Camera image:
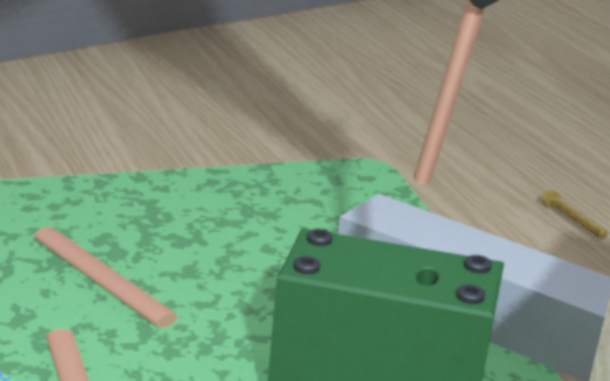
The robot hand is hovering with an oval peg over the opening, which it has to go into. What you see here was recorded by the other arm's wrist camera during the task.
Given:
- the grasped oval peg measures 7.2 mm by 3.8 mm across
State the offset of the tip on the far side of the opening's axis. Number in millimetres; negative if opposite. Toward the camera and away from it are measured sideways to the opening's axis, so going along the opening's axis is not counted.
0
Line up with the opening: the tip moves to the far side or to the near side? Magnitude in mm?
0 mm
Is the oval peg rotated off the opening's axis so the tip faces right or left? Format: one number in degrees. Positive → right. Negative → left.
-8
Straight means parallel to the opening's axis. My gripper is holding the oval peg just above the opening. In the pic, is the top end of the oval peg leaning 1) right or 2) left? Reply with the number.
1
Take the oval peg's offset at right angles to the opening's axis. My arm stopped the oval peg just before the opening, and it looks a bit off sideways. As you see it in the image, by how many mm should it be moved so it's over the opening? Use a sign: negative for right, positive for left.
-4 mm
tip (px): (422, 177)
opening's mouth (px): (427, 276)
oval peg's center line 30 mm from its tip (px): (462, 45)
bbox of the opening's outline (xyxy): [416, 267, 438, 284]
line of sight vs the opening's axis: 61 deg
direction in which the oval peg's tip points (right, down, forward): [-0.12, 0.86, 0.50]
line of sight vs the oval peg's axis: 67 deg
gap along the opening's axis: 24 mm
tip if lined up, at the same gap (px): (442, 180)
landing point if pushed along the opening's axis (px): (408, 273)
